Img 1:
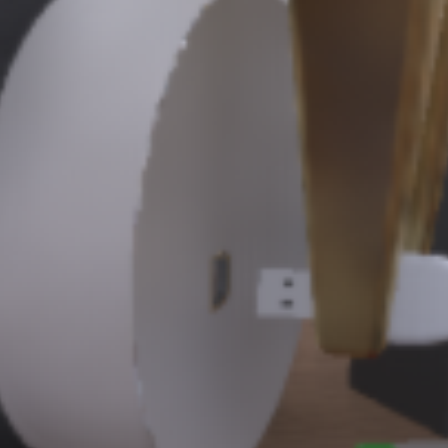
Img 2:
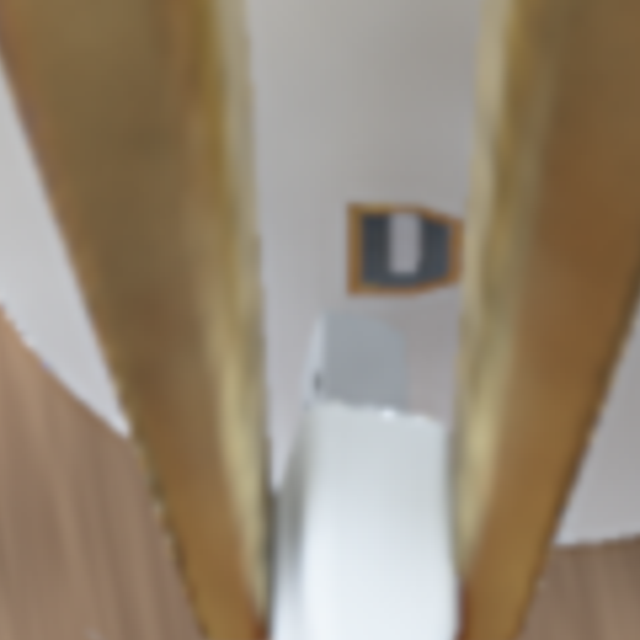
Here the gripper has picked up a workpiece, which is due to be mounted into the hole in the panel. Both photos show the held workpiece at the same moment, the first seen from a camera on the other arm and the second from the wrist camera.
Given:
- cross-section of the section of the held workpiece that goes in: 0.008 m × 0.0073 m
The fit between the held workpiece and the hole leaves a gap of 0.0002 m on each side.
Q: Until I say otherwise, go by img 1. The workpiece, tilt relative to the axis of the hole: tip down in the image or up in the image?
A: Down
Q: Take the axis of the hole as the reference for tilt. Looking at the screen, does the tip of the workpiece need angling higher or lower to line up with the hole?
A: Higher
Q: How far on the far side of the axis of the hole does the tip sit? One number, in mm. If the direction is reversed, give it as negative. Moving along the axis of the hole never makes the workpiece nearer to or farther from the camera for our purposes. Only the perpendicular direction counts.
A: -4
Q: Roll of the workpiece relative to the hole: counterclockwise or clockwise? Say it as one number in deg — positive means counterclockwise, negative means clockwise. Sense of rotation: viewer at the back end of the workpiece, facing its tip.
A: -14
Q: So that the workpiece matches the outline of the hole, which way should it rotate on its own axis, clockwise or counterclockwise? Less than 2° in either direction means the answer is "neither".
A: Counterclockwise
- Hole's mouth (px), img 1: x=220, y=280
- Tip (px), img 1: x=263, y=291
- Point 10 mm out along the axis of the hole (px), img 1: x=271, y=286
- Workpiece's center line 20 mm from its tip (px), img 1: x=373, y=297
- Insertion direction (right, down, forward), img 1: [-0.90, -0.16, 0.40]
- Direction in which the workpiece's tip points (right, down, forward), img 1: [-0.92, -0.10, 0.39]
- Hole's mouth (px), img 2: x=405, y=251
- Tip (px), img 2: x=354, y=349
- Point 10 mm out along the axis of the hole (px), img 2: x=405, y=351
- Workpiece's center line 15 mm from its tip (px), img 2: x=358, y=500
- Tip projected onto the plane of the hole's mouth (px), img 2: x=354, y=248
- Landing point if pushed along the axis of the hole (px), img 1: x=211, y=285
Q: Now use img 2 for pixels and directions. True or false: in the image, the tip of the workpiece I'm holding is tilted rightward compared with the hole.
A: False
